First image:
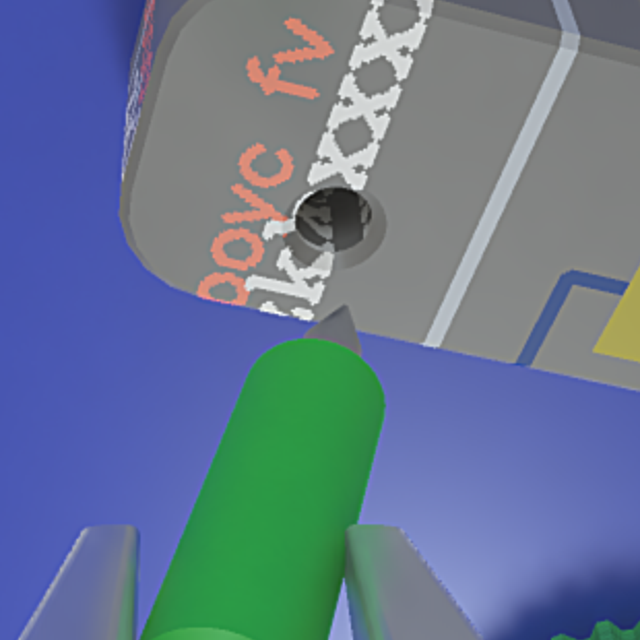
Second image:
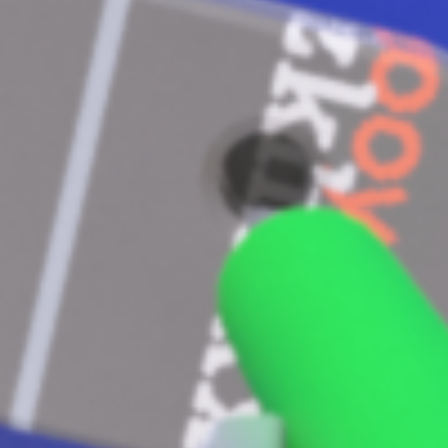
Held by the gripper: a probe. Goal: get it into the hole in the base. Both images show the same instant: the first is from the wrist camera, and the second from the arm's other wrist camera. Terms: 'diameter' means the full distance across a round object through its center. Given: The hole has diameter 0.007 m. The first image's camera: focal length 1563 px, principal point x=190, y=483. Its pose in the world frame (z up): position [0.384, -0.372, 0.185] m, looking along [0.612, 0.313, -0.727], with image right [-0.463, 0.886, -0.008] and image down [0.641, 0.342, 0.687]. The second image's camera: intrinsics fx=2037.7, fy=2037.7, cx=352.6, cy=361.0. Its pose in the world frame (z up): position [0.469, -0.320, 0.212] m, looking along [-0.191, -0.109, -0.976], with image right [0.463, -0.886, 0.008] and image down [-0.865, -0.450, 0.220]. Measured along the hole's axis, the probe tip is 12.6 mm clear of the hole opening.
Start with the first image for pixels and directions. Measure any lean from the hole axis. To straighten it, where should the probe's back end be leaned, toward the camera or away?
It should be leaned away from the camera.
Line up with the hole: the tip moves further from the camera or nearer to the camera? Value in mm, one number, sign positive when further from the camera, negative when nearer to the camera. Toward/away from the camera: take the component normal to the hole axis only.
0.4
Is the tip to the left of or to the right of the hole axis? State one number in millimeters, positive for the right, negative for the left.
0.2
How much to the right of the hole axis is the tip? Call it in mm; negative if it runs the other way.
0.2
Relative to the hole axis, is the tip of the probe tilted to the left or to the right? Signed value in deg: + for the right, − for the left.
11.1
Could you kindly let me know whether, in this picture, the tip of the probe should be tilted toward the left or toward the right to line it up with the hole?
The tip should be tilted toward the left.
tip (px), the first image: x=344, y=308
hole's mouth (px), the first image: x=334, y=227
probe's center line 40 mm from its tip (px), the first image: x=250, y=593
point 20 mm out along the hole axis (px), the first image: x=348, y=368
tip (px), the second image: x=257, y=213
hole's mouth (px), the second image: x=266, y=181
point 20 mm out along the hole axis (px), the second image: x=255, y=224
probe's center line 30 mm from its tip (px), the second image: x=364, y=388
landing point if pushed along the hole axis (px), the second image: x=264, y=187
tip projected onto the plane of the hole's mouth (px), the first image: x=335, y=223
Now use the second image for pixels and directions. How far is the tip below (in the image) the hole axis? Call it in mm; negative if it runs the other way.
0.4
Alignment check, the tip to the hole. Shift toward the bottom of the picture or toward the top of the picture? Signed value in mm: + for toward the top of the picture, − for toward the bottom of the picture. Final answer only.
0.4
